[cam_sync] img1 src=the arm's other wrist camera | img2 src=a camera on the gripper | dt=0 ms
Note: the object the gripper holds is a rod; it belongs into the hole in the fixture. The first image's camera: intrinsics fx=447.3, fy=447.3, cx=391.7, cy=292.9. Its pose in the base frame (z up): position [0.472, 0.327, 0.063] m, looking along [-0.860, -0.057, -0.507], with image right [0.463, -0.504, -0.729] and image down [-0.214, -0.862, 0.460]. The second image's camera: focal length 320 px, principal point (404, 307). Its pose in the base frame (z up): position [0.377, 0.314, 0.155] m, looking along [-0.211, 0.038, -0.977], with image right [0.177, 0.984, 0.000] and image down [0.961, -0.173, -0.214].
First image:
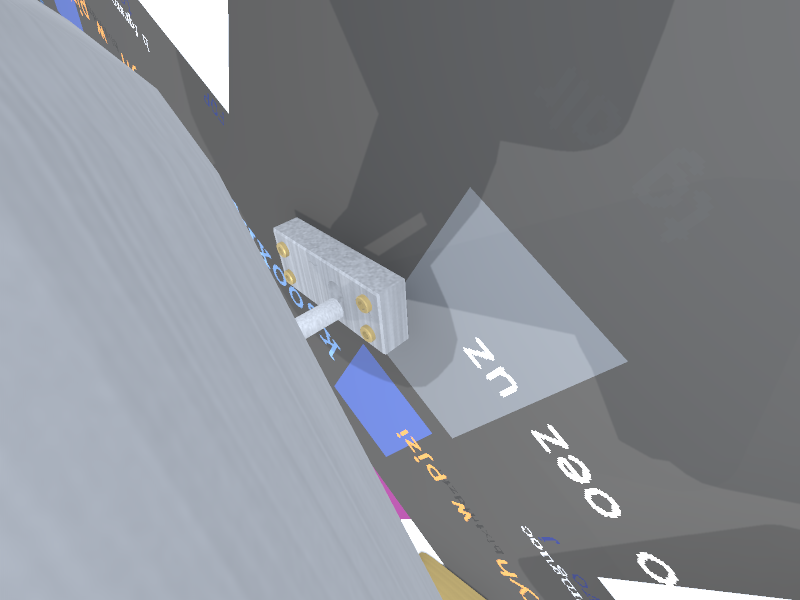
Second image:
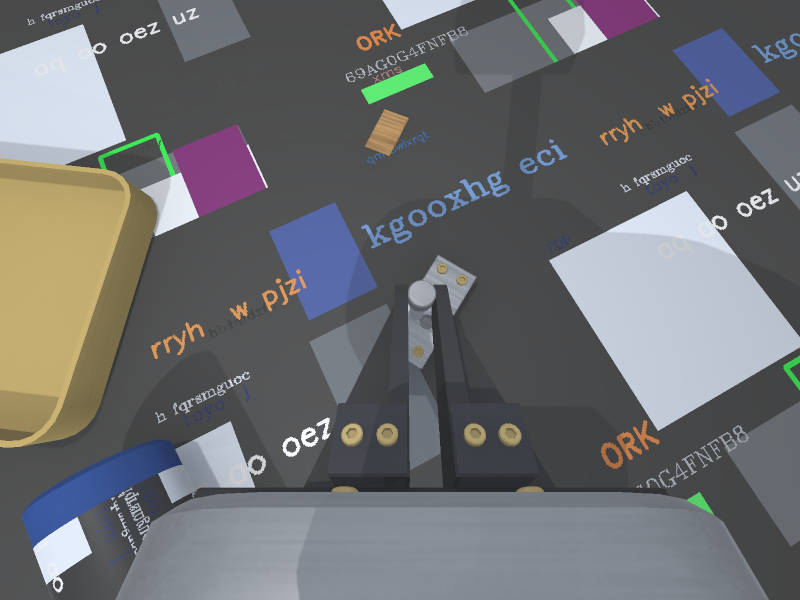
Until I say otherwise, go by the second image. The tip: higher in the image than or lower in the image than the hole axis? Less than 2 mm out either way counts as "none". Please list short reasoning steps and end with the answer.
Tip at (416, 313), hole at (427, 321)
Gap along the axis ≈ 0.2 mm
Pushed straight in, it lands at (416, 313)
Its miss has a component of 8.1 px up in the image
Scale that way ≈ 2.13 px/mm
Offset = 8.1 / 2.13 = 3.8 mm
=> Higher
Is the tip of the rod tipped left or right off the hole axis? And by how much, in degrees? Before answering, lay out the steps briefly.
Tip at (416, 313)
30 mm back along its center line: (420, 297)
If it were straight, that would be at (419, 297)
The difference has a component of 1.7 px right
At about 2.69 px/mm, that's 1.7 / 2.69 = 0.6 mm
Its back end leans asin(0.6 / 30) = 1° that way, so its tip points left
=> Left, 1°
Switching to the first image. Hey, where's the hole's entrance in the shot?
(335, 291)
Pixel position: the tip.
(336, 307)
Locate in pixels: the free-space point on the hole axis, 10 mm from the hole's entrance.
(306, 308)
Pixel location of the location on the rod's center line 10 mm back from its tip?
(308, 323)
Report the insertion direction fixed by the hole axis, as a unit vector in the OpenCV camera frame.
[0.73, -0.46, 0.51]
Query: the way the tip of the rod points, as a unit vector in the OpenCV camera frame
[0.74, -0.44, 0.51]
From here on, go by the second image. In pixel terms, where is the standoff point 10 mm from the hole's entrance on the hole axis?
(428, 317)
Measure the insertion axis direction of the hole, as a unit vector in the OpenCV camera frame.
[0.00, 0.21, 0.98]
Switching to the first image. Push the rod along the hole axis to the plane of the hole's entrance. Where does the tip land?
(337, 307)
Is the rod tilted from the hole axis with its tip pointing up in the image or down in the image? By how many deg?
Down, 1°
